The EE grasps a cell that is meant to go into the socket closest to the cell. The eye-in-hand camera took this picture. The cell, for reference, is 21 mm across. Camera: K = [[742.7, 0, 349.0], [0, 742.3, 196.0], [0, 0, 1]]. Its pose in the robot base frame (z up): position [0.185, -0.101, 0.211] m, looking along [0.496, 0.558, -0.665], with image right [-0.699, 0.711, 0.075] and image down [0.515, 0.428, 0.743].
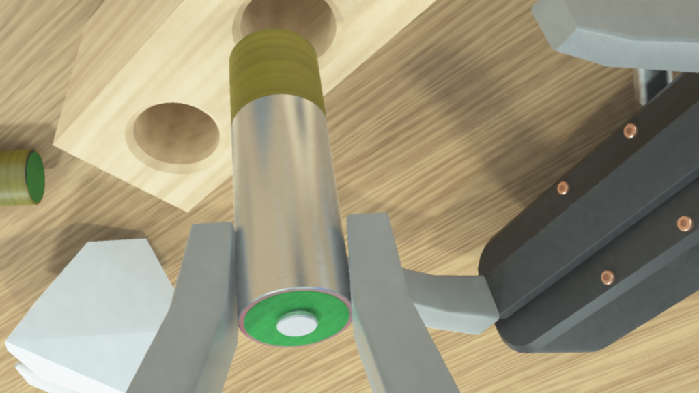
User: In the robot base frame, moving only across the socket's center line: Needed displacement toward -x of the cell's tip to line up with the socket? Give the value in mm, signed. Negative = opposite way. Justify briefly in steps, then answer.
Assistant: Move to the right ≈ 3.9 mm, along [-0.67, 0.75, 0.00]
Move further from the camera ≈ -0.1 mm, along [0.75, 0.67, 0.00]
x: 3.9 × -0.67 + -0.1 × 0.75 = -2.7 mm
So: 2.7

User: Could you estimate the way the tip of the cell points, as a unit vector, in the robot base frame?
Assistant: [0.00, -0.07, -1.00]

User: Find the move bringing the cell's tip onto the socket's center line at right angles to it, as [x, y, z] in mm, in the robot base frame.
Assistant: [-2.7, 2.8, 0.0]

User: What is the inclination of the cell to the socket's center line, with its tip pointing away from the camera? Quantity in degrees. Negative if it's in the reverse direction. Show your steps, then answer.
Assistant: If it were straight, the cell would be seen about 38° from end-on
It's seen about 40° from end-on
Its tail end leans 40 - 38 = 2° further from the camera, so its tip points nearer to the camera
So: -2

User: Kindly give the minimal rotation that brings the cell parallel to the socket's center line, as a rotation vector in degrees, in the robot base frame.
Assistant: [4, 0, 0]

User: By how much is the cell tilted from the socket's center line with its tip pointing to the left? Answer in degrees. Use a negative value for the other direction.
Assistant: 3

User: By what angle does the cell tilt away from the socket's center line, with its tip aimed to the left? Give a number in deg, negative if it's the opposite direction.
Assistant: 3

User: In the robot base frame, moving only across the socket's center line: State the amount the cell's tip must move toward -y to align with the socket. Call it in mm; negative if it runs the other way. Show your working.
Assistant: Move to the right ≈ 3.9 mm, along [-0.67, 0.75, 0.00]
Move further from the camera ≈ -0.1 mm, along [0.75, 0.67, 0.00]
y: 3.9 × 0.75 + -0.1 × 0.67 = 2.9 mm
So: -2.9
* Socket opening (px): [288, 33]
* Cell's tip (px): [273, 62]
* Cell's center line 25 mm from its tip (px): [280, 138]
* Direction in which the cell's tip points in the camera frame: [-0.12, -0.77, 0.63]
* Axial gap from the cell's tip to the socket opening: 11.6 mm
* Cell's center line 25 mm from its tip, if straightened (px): [274, 135]
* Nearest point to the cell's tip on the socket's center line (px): [289, 62]
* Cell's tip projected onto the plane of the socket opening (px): [273, 33]
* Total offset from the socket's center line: 3.9 mm
